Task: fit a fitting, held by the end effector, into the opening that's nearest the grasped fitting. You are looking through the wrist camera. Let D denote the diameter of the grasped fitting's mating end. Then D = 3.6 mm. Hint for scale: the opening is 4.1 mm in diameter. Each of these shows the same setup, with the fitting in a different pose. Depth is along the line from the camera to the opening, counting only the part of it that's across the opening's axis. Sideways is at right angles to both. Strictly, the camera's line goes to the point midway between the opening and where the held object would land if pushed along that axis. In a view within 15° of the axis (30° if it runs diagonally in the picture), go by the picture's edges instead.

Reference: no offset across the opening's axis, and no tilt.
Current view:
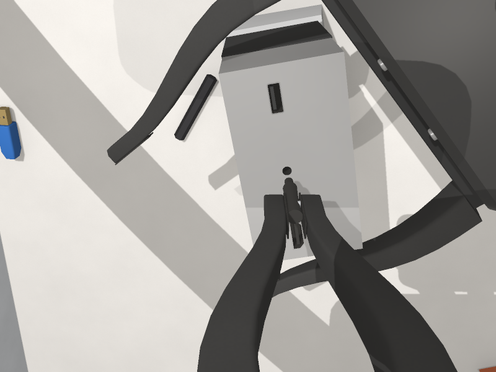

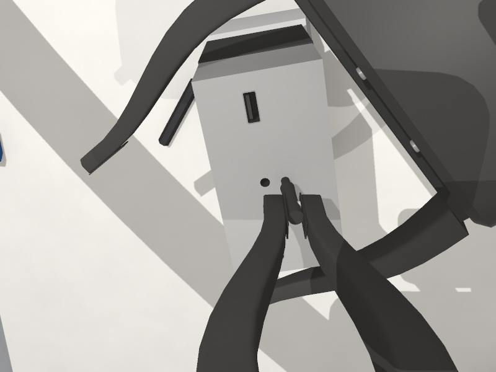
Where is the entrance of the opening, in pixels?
(265, 182)
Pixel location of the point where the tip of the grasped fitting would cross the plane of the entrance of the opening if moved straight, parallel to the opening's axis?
(285, 180)
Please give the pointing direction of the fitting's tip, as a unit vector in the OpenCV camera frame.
[-0.06, -0.44, 0.89]

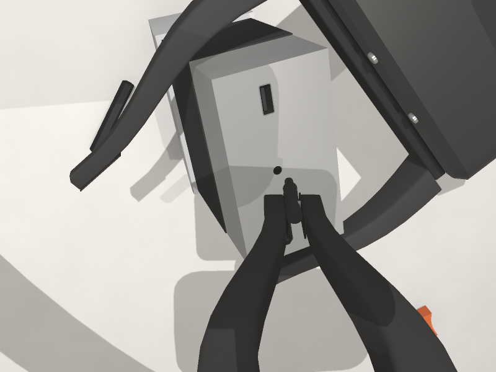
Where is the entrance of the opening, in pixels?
(277, 170)
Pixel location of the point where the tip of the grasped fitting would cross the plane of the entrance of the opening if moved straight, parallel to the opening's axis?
(277, 170)
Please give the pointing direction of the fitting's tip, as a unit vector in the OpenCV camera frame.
[0.00, -0.43, 0.90]

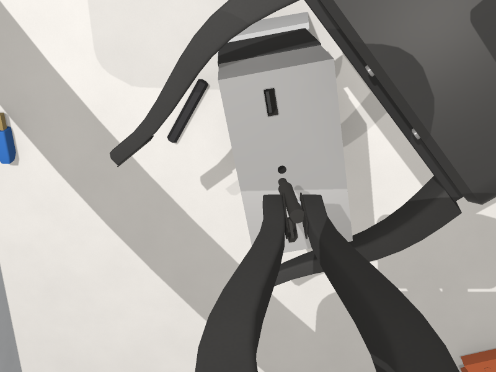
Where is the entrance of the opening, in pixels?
(282, 169)
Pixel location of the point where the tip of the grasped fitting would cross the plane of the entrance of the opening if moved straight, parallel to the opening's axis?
(276, 158)
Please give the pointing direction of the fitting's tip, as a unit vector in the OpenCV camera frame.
[-0.12, -0.42, 0.90]

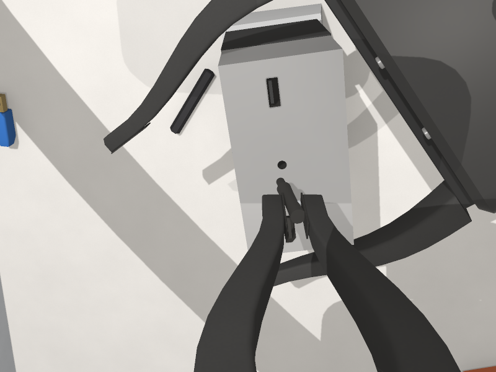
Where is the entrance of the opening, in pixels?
(282, 165)
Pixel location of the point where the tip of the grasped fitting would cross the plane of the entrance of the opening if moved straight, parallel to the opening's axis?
(278, 167)
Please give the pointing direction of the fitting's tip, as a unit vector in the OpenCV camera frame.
[-0.15, -0.42, 0.89]

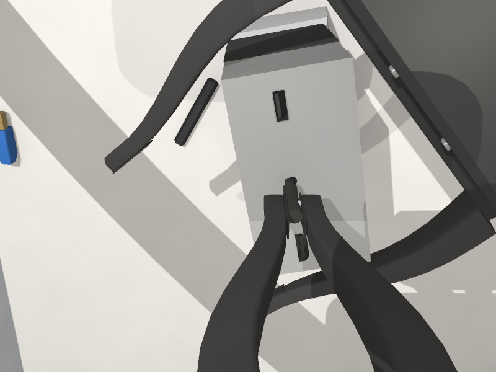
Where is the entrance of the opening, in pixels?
(292, 181)
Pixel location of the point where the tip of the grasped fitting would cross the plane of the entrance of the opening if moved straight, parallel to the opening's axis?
(288, 181)
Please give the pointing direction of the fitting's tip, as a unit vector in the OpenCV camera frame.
[0.00, -0.42, 0.91]
